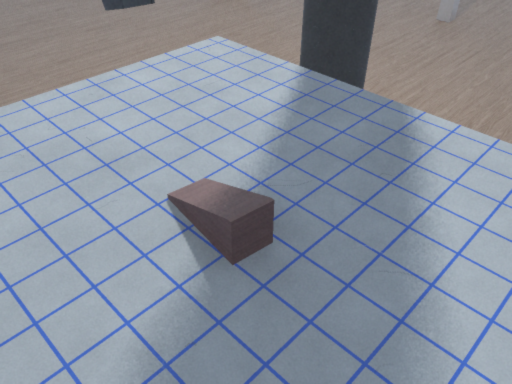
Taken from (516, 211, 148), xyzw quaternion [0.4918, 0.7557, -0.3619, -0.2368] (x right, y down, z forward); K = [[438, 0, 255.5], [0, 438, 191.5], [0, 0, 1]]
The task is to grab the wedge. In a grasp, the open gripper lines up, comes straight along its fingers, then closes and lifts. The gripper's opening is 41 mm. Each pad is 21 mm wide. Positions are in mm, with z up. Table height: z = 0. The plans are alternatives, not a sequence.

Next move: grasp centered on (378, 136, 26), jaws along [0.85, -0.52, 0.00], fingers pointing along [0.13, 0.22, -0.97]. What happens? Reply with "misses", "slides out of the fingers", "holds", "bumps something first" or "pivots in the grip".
misses

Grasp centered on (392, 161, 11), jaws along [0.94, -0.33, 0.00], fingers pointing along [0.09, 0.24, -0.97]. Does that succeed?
Yes.

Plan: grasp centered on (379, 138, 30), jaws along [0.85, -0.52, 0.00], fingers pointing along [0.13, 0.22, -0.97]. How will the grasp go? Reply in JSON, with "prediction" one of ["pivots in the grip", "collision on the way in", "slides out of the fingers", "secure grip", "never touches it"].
{"prediction": "never touches it"}
